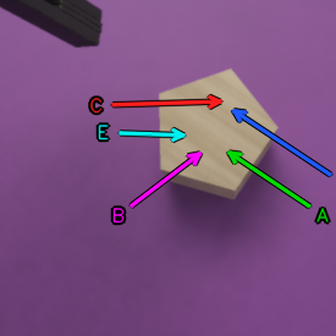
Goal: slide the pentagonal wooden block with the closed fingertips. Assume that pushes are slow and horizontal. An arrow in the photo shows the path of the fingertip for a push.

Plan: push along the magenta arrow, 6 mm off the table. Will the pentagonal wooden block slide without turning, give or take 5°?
Yes.
